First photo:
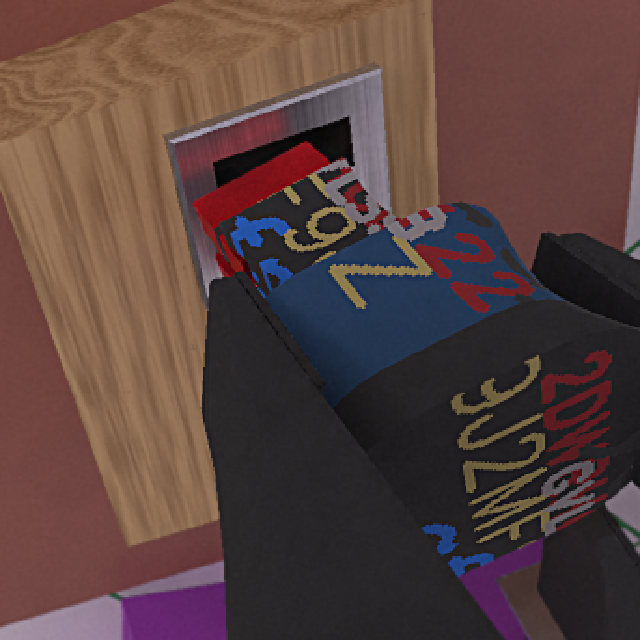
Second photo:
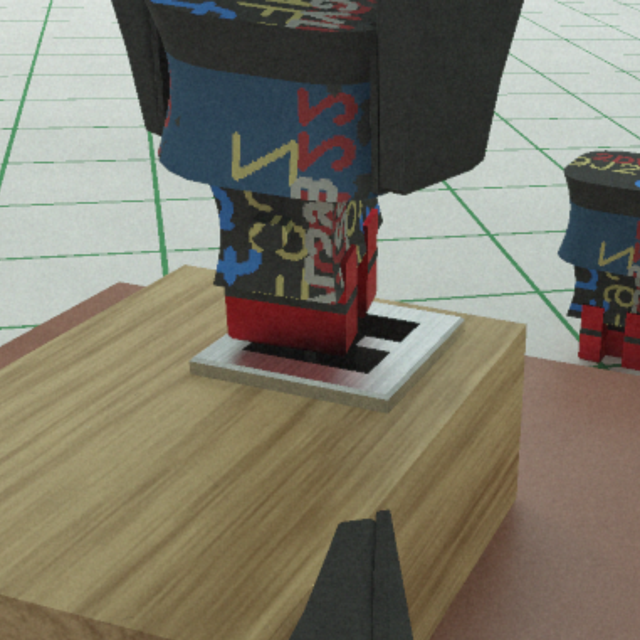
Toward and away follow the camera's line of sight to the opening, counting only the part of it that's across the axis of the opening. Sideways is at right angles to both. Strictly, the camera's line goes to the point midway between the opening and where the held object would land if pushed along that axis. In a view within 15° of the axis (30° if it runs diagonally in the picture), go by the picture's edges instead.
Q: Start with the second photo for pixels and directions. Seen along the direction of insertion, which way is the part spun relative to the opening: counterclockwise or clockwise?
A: It's spun counterclockwise.

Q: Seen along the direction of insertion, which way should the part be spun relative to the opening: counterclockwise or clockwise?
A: It should be spun clockwise.

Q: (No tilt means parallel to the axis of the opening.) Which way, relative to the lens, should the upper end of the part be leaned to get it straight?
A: Away from the lens

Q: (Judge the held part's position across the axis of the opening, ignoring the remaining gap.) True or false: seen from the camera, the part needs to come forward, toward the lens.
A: True

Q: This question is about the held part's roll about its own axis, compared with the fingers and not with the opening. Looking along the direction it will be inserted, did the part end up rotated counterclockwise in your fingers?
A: Yes

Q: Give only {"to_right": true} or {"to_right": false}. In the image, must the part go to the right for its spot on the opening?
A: {"to_right": true}

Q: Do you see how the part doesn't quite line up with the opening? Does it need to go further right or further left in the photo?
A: It needs to go further right.
